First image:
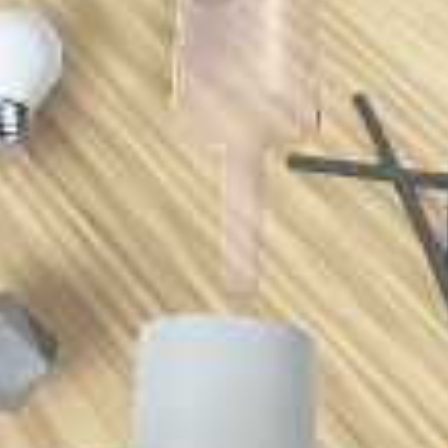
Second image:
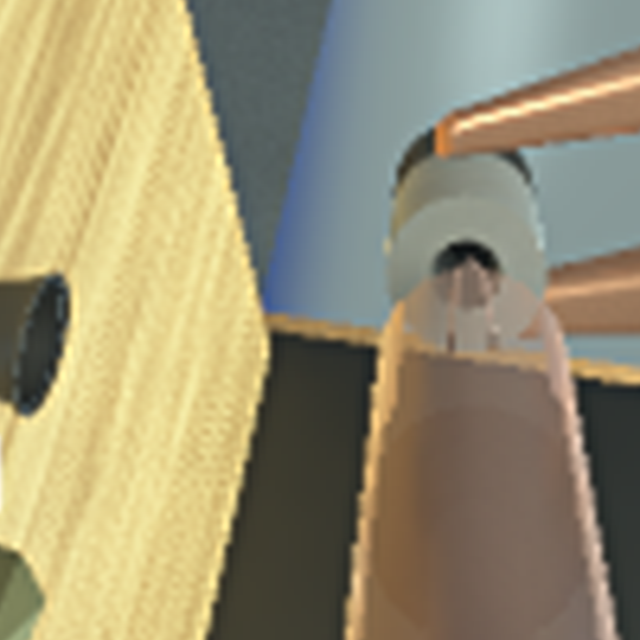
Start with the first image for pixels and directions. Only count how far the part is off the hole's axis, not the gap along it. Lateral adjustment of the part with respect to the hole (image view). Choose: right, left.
Left

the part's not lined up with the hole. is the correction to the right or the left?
to the left
